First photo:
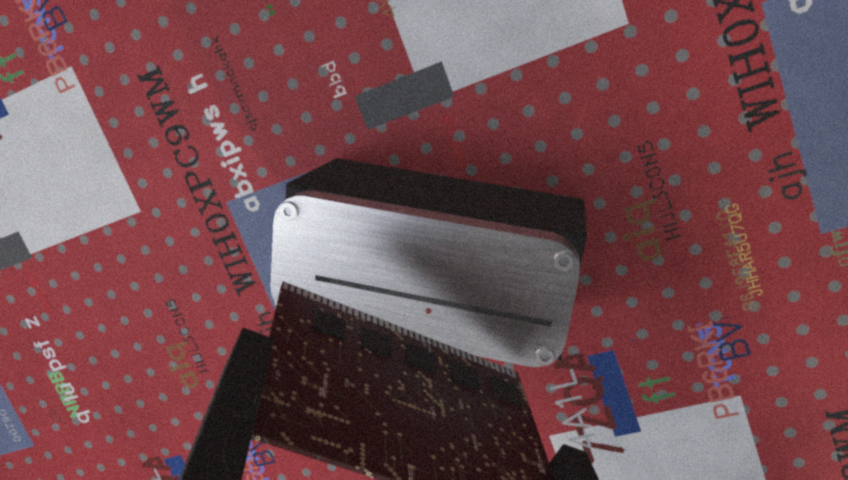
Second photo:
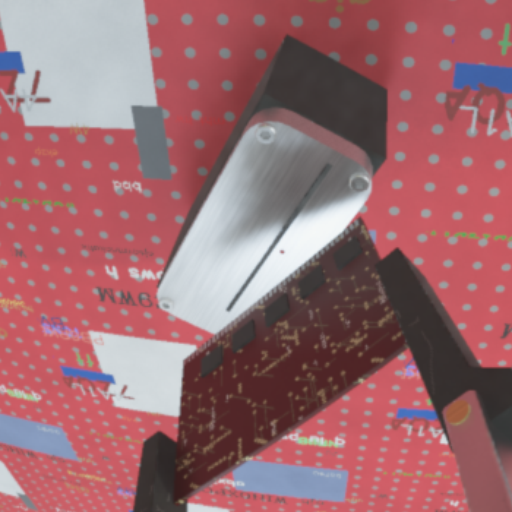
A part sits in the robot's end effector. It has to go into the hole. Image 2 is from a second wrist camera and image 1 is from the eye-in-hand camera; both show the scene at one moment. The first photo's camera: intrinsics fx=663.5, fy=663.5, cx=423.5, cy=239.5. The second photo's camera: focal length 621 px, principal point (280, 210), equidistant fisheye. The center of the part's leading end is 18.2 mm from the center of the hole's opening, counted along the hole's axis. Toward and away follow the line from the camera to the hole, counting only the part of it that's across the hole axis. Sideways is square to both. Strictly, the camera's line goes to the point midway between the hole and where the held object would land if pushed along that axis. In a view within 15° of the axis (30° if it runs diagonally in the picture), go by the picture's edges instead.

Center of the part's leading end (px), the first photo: (405, 330)
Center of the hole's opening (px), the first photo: (429, 300)
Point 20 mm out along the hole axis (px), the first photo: (416, 325)
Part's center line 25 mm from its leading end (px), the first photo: (409, 380)
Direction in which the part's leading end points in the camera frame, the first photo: [-0.08, -0.42, 0.91]
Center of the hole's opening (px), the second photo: (272, 246)
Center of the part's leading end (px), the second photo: (268, 294)
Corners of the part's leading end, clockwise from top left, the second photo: (186, 356), (355, 219), (358, 222), (190, 359)
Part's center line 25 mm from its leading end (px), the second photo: (273, 339)
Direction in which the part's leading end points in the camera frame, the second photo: [-0.08, -0.42, 0.91]
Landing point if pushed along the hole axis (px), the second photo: (276, 257)
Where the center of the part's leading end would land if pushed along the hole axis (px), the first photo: (418, 307)
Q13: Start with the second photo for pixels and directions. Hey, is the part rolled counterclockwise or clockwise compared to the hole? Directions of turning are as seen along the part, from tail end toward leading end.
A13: Clockwise
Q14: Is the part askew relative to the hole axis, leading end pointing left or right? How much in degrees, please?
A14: 10° left
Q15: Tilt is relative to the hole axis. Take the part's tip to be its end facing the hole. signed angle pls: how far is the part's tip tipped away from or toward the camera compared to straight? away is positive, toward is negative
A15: +15°
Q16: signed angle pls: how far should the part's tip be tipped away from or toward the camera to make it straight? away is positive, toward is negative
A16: -15°
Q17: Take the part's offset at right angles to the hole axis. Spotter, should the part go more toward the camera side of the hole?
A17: Yes
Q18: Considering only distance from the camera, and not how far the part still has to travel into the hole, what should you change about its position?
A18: Move it closer to the camera
